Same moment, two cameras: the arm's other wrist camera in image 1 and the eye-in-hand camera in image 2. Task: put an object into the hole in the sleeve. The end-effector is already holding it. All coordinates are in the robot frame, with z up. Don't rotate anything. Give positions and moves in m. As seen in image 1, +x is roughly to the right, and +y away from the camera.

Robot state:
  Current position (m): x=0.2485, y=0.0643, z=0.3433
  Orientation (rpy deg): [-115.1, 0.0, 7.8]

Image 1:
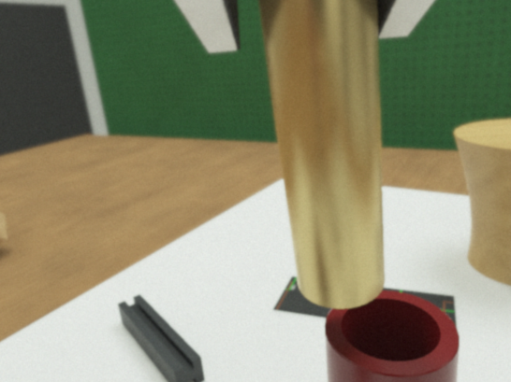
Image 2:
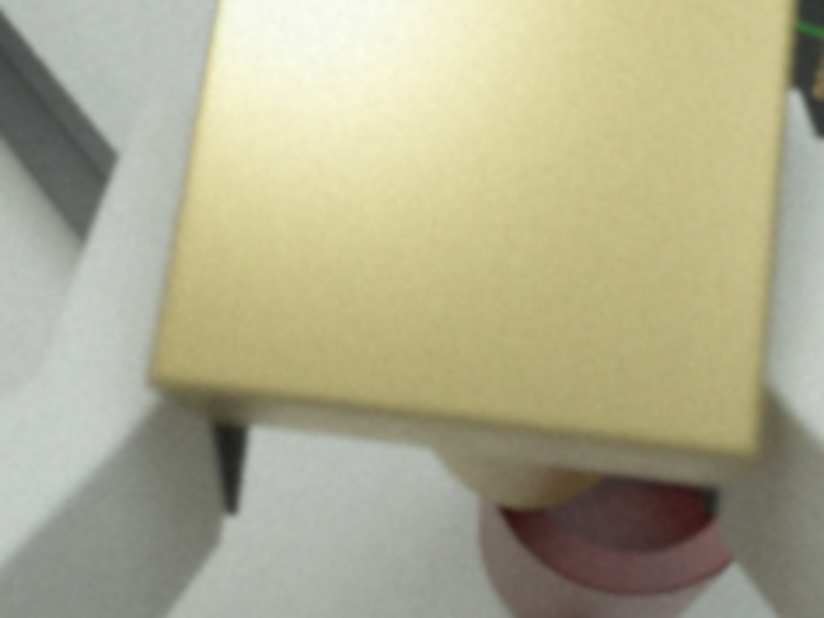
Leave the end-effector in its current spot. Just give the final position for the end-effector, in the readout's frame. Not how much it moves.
x=0.2485, y=0.0643, z=0.3433
